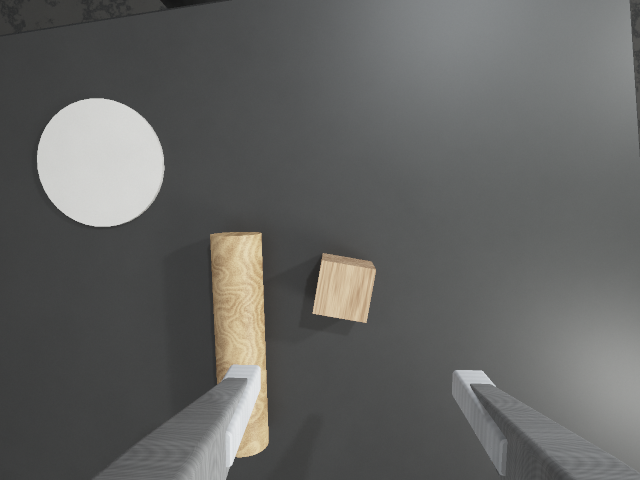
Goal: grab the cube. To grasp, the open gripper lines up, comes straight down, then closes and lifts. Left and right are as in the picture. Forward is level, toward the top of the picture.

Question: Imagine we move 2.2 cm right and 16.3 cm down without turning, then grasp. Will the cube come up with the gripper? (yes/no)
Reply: no

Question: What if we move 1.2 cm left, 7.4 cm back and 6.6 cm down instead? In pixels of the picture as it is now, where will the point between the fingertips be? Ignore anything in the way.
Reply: (324, 467)

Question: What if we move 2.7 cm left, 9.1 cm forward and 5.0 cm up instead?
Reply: (239, 49)
